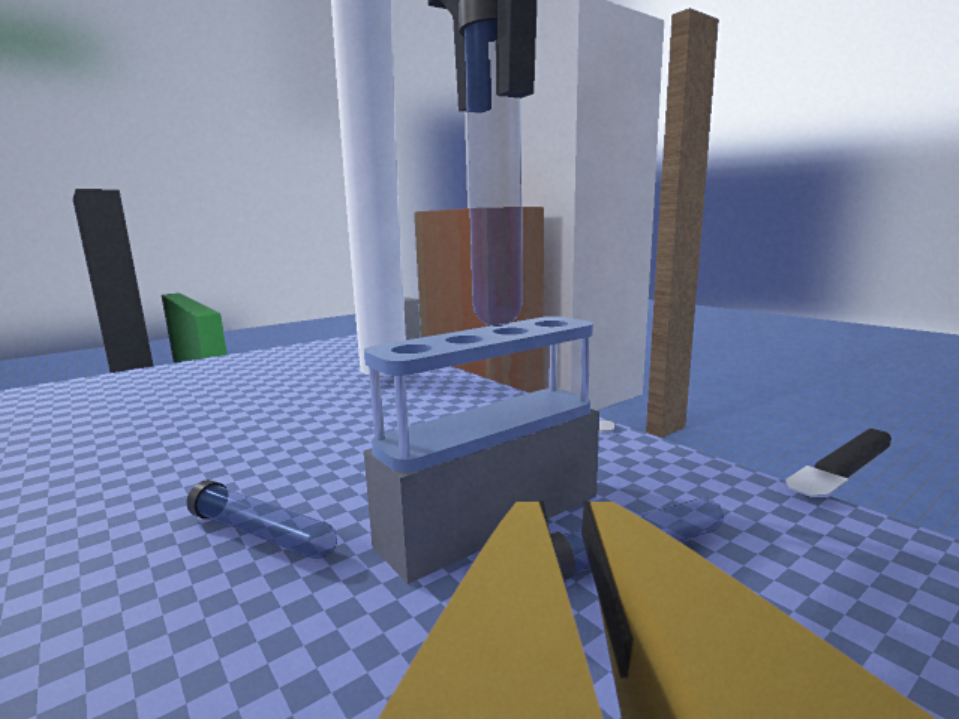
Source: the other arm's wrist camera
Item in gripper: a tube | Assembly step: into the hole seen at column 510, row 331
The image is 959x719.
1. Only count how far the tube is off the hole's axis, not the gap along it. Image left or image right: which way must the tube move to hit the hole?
Image right
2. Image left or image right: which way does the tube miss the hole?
Image left
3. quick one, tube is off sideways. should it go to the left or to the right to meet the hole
to the right
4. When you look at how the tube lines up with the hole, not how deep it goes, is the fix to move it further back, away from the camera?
Yes
